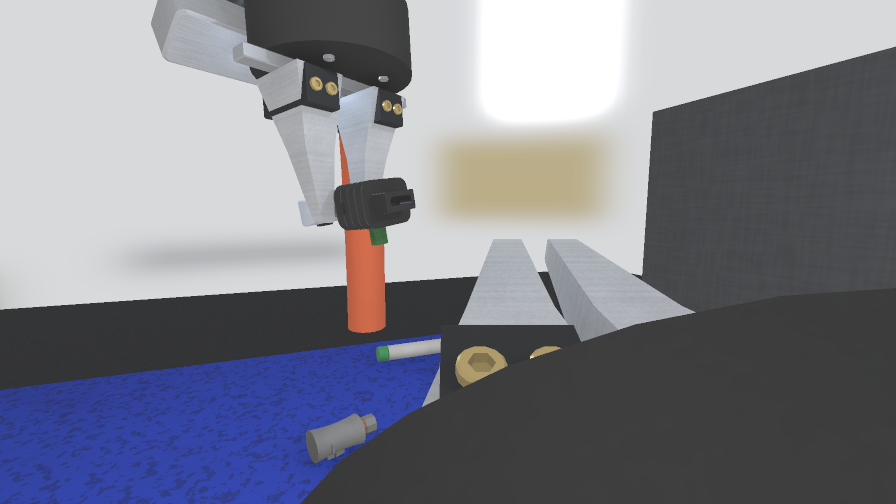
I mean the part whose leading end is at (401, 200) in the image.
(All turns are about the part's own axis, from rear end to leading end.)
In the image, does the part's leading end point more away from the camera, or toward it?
Toward
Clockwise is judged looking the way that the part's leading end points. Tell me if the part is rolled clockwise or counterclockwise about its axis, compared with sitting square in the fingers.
Clockwise
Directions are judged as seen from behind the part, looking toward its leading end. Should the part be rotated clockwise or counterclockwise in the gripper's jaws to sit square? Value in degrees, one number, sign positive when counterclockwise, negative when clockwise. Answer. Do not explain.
8
